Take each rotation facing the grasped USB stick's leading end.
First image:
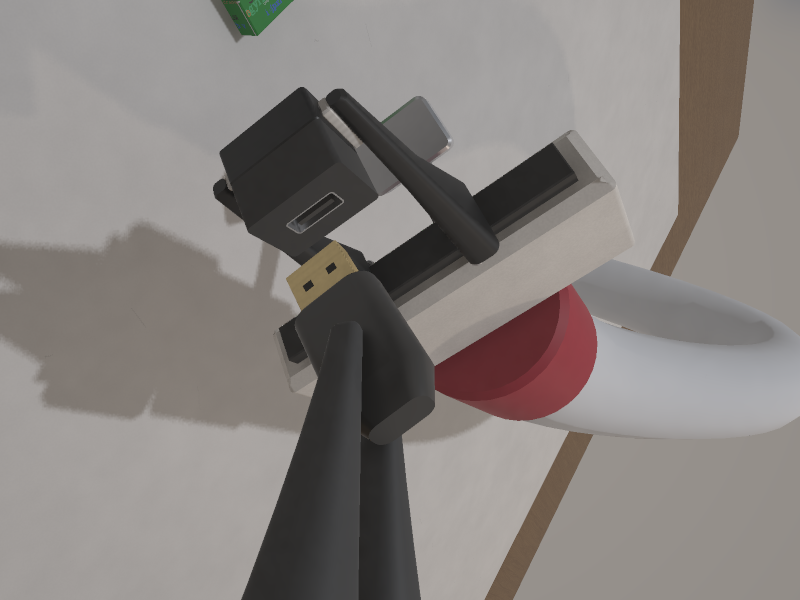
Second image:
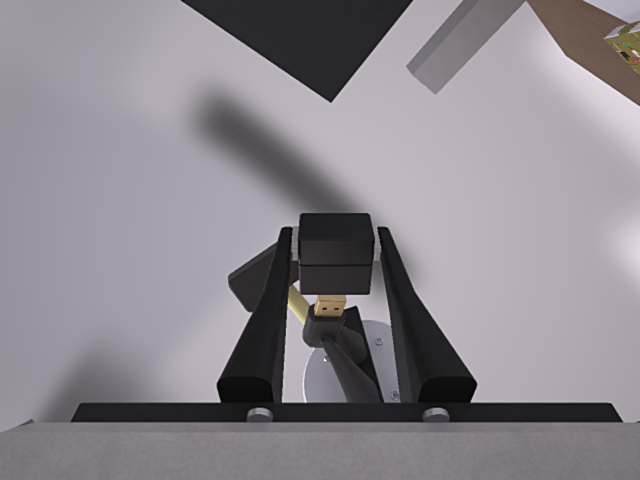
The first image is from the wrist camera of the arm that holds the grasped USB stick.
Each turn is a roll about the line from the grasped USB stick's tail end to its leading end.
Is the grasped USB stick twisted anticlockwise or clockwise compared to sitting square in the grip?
clockwise
